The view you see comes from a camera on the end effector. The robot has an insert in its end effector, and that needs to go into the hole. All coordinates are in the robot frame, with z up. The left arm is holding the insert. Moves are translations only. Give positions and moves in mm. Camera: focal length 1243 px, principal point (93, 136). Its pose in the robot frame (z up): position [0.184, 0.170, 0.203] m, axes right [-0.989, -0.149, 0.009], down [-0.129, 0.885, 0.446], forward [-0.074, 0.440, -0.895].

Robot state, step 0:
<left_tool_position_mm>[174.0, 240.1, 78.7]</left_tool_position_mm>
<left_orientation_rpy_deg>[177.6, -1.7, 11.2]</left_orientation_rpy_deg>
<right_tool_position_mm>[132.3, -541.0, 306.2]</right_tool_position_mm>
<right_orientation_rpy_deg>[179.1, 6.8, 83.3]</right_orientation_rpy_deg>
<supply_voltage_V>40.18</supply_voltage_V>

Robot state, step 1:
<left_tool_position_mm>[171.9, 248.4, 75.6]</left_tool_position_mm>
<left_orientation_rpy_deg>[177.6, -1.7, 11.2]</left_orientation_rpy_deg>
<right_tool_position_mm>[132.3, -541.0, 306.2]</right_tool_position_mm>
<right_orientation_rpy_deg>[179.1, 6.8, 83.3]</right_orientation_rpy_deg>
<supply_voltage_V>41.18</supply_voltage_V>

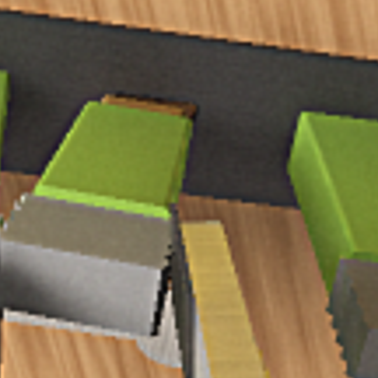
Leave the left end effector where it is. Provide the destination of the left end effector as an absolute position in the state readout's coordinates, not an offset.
[171.9, 248.4, 75.6]
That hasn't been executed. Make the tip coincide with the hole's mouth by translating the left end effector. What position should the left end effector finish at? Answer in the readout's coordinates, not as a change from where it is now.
[170.1, 248.7, 73.7]
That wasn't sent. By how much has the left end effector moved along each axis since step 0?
[-2.1, 8.3, -3.1]
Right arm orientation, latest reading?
[179.1, 6.8, 83.3]
